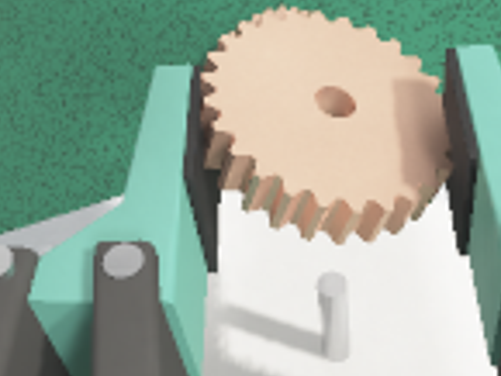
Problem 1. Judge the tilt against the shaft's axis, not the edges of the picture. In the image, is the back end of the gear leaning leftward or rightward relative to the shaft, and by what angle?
Rightward, 19°
